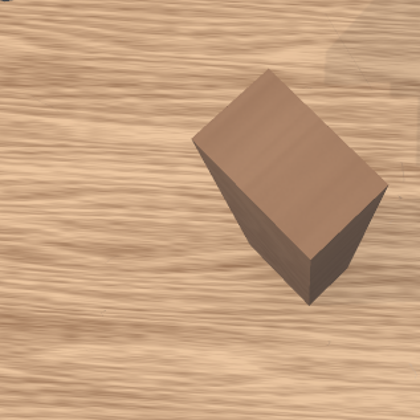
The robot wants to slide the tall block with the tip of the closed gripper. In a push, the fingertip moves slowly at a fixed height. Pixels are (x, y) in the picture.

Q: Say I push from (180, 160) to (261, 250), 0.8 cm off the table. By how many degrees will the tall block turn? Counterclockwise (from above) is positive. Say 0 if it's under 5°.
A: 18
